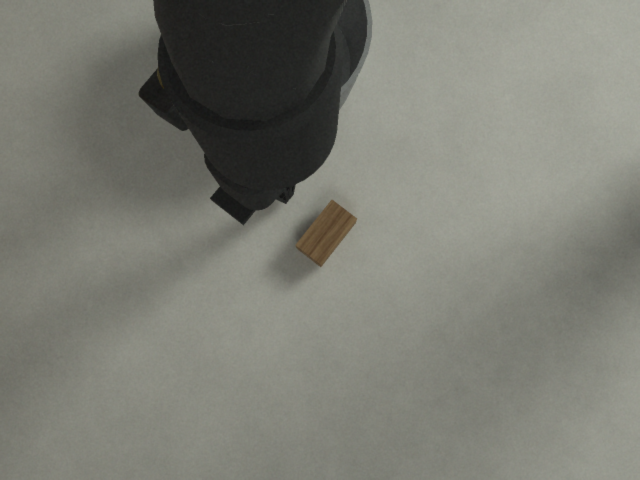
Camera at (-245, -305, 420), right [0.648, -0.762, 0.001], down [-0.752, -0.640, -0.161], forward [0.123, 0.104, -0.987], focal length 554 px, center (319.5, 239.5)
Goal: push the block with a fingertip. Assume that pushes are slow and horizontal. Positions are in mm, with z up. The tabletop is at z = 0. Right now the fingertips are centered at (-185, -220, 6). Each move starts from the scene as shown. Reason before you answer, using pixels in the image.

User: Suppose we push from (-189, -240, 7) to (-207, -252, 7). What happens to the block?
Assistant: Center of mass: (326, 233)
Path: (302, 216) to (298, 244)
Looking along the push, its line passes 20 mm right of the center of mass.
Pushing on the right turns it counterclockwise.
Answer: It slides, and turns counterclockwise by about 10° (seen from above).

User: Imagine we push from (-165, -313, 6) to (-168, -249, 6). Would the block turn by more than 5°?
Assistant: Center of mass: (326, 233)
Path: (396, 254) to (329, 203)
Looking along the push, its line passes 20 mm right of the center of mass.
Pushing on the right turns it counterclockwise.
Answer: Yes

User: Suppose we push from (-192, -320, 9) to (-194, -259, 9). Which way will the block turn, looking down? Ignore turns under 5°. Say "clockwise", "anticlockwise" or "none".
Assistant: Center of mass: (326, 233)
Path: (382, 287) to (316, 237)
Looking along the push, its line passes 7 mm left of the center of mass.
Pushing on the left turns it clockwise.
Answer: clockwise
